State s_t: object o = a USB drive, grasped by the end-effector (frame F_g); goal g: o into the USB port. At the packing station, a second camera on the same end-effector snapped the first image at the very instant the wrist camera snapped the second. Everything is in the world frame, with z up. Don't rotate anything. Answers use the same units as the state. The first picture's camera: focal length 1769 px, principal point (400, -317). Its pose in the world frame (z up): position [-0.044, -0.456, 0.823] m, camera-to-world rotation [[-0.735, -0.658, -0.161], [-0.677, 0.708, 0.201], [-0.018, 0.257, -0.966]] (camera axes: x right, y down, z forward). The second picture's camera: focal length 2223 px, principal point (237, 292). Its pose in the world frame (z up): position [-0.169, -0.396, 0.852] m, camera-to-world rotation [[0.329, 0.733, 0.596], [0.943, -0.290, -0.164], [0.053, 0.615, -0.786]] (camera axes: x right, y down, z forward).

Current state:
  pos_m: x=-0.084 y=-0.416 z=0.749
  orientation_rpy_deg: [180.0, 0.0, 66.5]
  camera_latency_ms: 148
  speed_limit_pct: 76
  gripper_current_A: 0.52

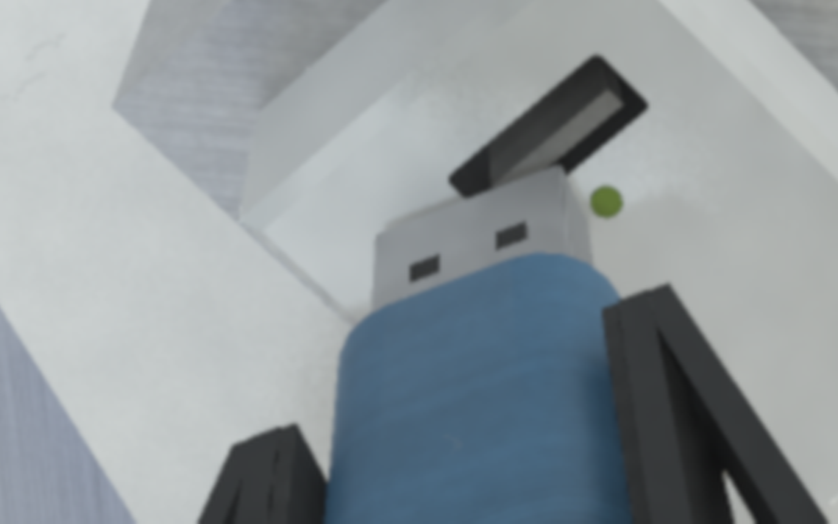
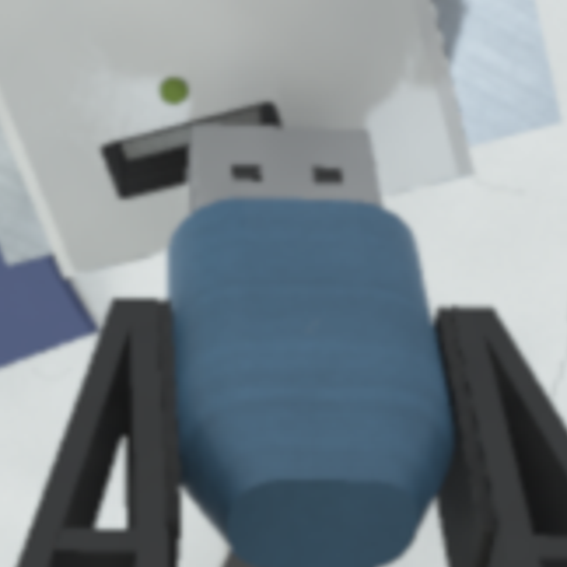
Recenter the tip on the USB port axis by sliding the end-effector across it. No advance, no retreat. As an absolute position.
x=-0.084 y=-0.422 z=0.749
